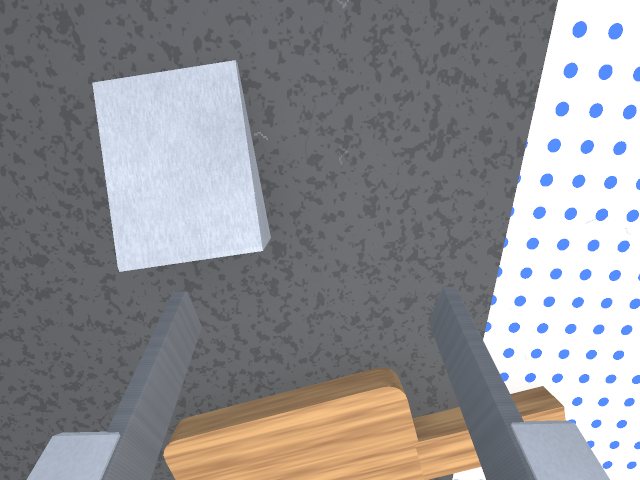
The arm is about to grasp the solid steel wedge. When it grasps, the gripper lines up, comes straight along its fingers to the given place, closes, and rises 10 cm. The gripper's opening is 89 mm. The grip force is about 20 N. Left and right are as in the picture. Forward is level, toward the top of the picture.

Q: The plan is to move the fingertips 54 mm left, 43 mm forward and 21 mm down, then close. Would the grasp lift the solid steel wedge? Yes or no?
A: Yes

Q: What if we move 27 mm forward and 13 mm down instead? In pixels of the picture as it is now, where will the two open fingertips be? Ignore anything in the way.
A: [201, 230] and [427, 227]

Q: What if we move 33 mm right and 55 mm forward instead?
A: [280, 153] and [549, 151]

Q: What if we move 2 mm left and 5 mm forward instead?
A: [187, 295] and [429, 291]

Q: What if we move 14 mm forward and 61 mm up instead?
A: [37, 411] and [589, 398]

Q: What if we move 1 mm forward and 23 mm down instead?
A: [215, 283] and [414, 280]

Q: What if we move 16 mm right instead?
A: [239, 308] and [477, 304]
